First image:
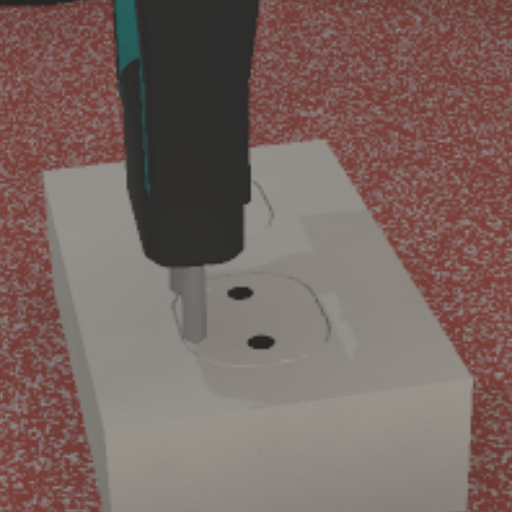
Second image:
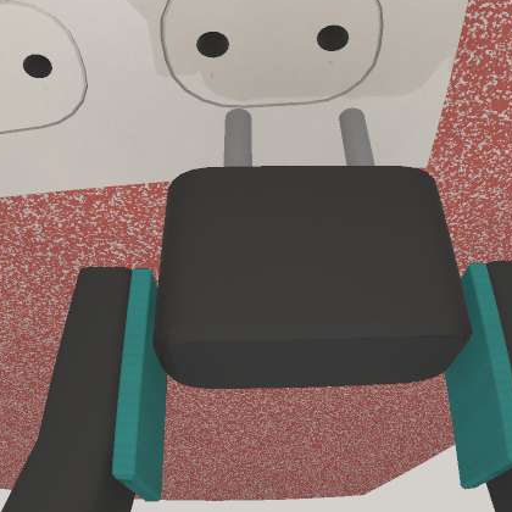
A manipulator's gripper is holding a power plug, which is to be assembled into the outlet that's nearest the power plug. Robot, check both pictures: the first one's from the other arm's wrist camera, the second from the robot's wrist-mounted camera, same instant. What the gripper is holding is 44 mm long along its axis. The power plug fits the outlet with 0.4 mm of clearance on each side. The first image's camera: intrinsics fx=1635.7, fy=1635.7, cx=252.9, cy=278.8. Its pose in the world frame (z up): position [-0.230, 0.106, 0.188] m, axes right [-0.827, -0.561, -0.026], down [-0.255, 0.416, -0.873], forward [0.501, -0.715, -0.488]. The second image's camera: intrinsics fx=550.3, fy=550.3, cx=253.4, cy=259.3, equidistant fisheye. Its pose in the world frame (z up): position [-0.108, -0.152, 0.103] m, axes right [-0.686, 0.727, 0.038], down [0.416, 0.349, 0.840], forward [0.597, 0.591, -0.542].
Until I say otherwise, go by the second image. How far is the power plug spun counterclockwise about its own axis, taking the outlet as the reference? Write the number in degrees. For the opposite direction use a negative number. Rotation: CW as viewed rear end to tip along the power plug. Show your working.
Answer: Across its tip, its midline runs from (226, 116) to (363, 115)
Matched to the outlet, that would run from (226, 118) to (363, 114)
So it's rolled about 2° clockwise
Answer: -2

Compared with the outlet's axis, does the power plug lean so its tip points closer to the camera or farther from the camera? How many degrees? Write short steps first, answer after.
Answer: Tip at (295, 115)
30 mm back along its center line: (307, 266)
If it were straight, that would be at (313, 267)
The difference has a component of 1.8 px closer to the camera
At about 3.92 px/mm, that's 1.8 / 3.92 = 0.5 mm
Its rear end leans asin(0.5 / 30) = 1° that way, so its tip points farther from the camera
Answer: farther, 1°

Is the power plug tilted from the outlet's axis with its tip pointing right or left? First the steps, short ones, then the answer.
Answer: Tip at (295, 115)
30 mm back along its center line: (307, 266)
If it were straight, that would be at (313, 267)
The difference has a component of 5.9 px left
At about 7.46 px/mm, that's 5.9 / 7.46 = 0.8 mm
Its rear end leans asin(0.8 / 30) = 2° that way, so its tip points right
Answer: right

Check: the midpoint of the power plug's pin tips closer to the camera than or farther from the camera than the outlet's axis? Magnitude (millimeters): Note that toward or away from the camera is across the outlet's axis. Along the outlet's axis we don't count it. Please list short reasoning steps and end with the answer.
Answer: The second image: tip at (295, 115), outlet at (272, 40)
The first image: tip at (188, 313), outlet at (250, 317)
Let g be the gap along the axis, d the offset away from the second image's camera, and s the offset to the right in the second image
s ≈ 2.1 mm
In the second image it looks 12.9 mm out along the axis: 0.57 g + 0.82 d - 0.02 s = 12.9
In the first image it looks 1.1 mm out along the axis: 0.86 g - 0.14 d - 0.49 s = 1.1
Solving: g = 4.5 mm, d = 12.6 mm
Answer: farther, 12.6 mm

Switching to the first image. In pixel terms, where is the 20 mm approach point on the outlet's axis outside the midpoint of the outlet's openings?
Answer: (247, 223)

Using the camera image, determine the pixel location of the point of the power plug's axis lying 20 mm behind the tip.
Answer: (183, 215)

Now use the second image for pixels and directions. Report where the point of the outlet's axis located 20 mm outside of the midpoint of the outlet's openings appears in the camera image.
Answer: (282, 125)

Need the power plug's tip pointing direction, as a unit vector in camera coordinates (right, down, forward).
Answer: [-0.01, -0.83, 0.55]

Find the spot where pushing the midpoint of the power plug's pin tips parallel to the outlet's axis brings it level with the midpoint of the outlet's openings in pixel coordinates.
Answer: (292, 98)

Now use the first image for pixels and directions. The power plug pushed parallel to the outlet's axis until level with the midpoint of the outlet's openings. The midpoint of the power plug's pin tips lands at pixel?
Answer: (189, 333)

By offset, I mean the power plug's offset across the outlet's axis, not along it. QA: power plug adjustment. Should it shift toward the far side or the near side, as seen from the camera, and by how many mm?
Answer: Far side, 5.2 mm

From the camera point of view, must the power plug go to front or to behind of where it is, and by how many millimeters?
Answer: To behind, 5.2 mm
